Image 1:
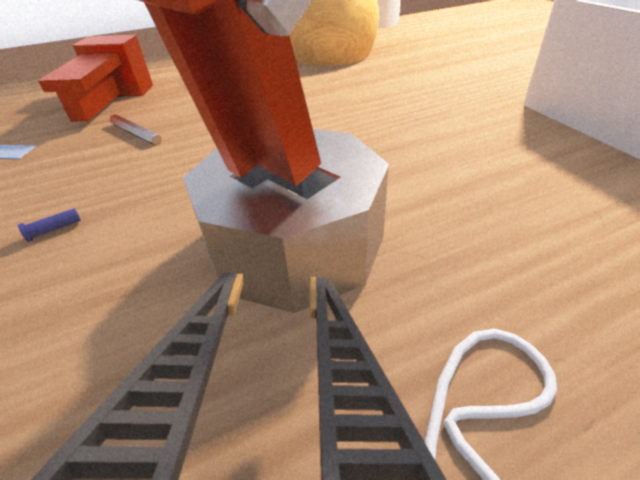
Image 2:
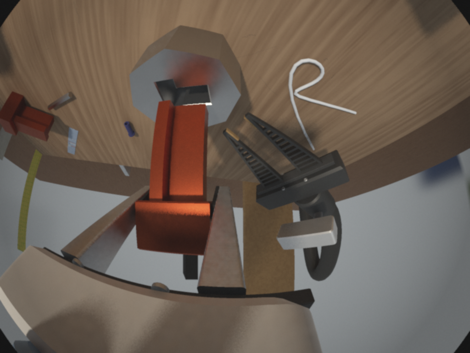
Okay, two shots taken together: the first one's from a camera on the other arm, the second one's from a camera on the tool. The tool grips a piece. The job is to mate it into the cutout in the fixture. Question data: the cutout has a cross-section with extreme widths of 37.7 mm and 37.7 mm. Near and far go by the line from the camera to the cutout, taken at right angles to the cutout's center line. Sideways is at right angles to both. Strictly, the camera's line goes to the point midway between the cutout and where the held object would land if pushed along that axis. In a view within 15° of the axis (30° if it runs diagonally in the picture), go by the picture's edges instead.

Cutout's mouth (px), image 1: (292, 172)
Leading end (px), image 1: (281, 160)
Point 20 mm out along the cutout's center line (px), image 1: (287, 129)
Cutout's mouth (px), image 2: (185, 97)
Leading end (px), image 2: (186, 110)
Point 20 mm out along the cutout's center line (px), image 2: (180, 116)
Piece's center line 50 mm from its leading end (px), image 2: (181, 174)
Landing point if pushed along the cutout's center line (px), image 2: (187, 102)
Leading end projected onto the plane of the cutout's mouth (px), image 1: (283, 178)
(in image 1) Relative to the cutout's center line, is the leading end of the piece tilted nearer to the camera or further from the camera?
Further
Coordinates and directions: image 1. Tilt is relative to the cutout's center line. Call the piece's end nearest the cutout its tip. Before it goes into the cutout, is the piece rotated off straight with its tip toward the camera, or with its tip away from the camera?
It's rotated with its tip away from the camera.
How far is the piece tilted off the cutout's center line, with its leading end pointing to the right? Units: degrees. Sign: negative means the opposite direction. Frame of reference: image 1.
9
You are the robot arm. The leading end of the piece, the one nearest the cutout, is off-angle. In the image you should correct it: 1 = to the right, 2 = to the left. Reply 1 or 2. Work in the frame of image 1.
2
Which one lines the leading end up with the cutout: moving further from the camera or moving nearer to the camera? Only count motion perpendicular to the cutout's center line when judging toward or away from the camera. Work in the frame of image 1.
Further
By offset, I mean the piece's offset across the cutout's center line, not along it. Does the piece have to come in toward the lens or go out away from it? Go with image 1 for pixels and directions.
out
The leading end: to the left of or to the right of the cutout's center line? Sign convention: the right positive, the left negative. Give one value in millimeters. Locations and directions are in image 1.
-4.0
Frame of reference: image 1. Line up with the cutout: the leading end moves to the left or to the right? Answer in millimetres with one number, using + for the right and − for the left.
4.0
